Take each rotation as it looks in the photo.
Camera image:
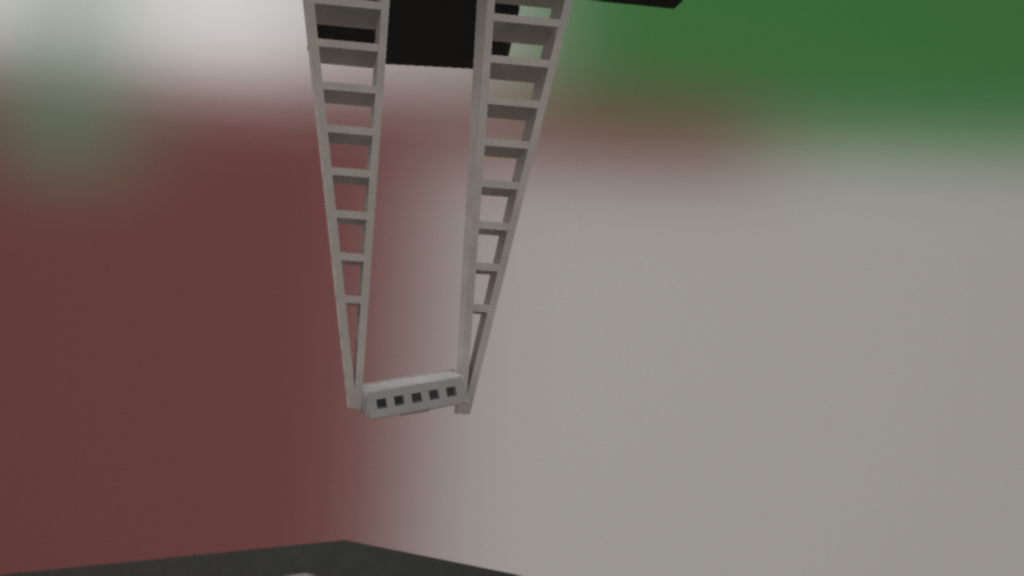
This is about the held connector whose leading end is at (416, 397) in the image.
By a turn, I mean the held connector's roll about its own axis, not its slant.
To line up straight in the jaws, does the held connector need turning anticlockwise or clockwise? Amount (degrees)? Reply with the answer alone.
13° clockwise
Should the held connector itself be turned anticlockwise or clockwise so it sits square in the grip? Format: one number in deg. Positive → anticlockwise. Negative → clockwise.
-13
